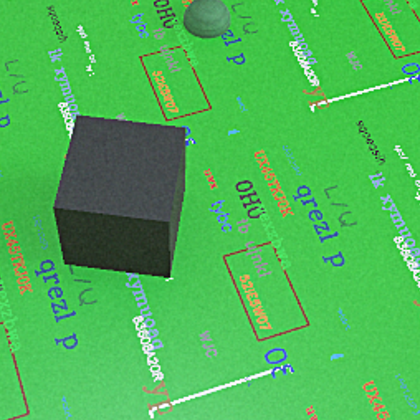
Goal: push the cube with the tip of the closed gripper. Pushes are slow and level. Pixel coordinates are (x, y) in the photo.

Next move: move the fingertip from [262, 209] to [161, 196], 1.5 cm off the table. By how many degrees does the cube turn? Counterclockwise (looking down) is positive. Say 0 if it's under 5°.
16
